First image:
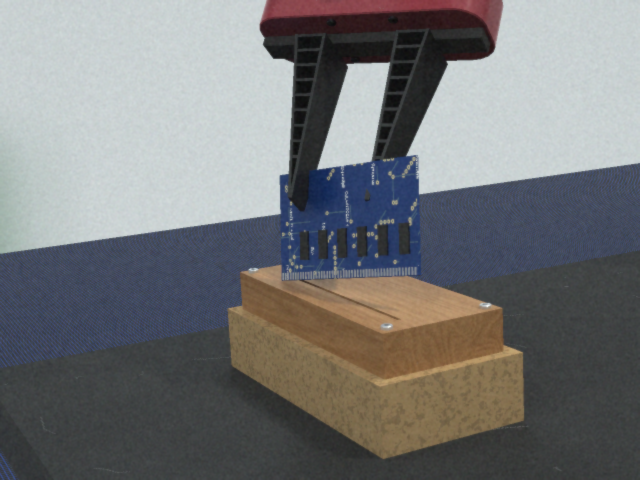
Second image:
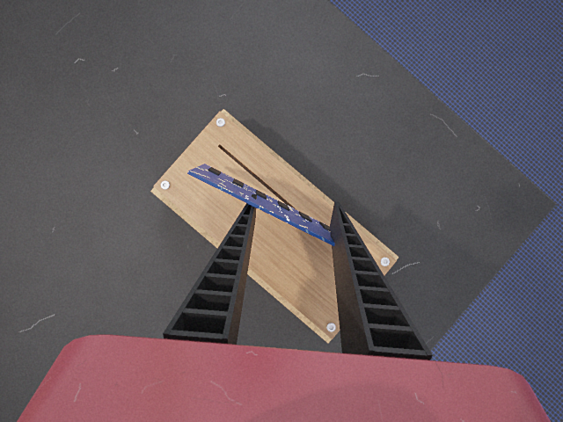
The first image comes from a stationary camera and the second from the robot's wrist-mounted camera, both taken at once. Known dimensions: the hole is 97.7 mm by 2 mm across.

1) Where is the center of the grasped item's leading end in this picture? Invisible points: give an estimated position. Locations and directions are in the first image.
(346, 278)
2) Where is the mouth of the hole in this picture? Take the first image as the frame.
(344, 297)
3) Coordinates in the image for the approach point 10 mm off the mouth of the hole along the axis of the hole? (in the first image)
(343, 277)
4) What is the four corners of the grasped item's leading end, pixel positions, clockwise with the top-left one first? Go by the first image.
(284, 280), (414, 275), (417, 275), (287, 280)
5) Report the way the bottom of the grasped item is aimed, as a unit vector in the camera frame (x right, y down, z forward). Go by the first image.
[0.02, 1.00, -0.04]
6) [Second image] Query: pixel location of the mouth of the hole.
(277, 195)
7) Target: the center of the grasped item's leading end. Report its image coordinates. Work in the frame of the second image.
(277, 201)
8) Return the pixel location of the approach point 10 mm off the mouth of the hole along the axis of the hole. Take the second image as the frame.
(277, 193)
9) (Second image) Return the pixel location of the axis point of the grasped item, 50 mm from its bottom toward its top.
(285, 219)
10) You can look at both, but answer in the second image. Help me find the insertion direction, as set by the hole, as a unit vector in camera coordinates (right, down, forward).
[-0.02, 0.06, 1.00]
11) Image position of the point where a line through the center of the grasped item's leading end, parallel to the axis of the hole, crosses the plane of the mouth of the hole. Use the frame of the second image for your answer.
(277, 202)
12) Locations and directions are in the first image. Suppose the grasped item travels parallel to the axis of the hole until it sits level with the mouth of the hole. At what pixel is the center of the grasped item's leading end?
(347, 295)
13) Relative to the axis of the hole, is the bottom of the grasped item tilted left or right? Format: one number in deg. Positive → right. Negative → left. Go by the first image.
-2
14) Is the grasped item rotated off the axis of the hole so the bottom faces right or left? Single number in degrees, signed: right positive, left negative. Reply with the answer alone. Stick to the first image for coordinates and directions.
-2
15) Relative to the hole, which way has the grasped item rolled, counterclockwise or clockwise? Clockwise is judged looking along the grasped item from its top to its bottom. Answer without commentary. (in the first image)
Counterclockwise
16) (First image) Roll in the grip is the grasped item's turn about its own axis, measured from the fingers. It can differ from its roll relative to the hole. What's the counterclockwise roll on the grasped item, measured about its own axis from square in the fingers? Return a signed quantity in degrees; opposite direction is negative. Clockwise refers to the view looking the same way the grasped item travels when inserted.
-23
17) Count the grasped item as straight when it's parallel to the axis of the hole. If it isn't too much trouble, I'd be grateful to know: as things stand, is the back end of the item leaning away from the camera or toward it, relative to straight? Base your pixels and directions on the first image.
Away
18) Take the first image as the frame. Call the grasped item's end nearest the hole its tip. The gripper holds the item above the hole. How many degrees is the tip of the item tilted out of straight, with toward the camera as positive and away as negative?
+15°
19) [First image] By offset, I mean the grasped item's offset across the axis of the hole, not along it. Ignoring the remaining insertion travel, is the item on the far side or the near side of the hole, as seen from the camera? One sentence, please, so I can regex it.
It is on the far side.
